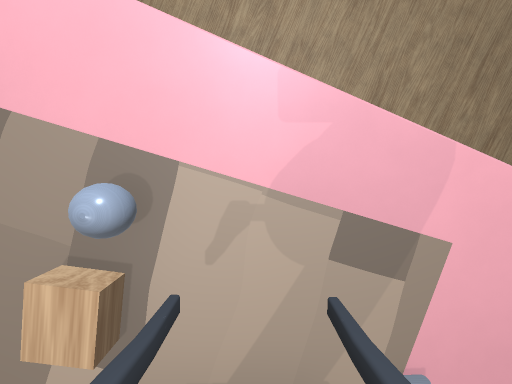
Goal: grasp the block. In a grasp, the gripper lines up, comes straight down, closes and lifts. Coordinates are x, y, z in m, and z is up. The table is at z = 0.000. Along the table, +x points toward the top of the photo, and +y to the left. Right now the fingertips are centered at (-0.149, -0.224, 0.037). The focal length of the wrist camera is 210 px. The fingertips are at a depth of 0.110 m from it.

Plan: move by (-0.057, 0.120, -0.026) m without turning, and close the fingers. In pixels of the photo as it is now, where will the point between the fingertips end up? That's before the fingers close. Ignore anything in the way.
(74, 364)

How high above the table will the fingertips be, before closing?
0.011 m

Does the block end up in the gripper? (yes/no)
no
